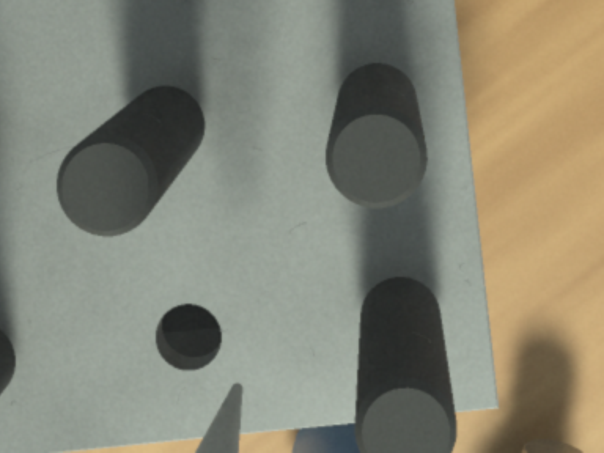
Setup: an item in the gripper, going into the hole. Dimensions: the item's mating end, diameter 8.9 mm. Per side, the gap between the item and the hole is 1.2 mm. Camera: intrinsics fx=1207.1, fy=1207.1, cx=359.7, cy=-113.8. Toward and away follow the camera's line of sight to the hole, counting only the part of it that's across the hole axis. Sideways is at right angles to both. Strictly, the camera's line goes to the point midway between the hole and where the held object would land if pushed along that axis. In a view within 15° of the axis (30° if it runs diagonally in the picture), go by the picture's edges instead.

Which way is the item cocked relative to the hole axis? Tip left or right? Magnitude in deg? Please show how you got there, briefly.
Tip at (237, 388)
10 mm back along its center line: (228, 416)
If it were straight, that would be at (228, 416)
The difference has a component of 0.0 px left
At about 6.91 px/mm, that's 0.0 / 6.91 = 0.0 mm
Its back end leans asin(0.0 / 10) = 0° that way
Answer: 0 deg
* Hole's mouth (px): (188, 337)
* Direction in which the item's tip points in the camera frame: [0.02, 0.02, 1.00]
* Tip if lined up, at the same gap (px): (167, 384)
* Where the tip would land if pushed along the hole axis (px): (251, 340)
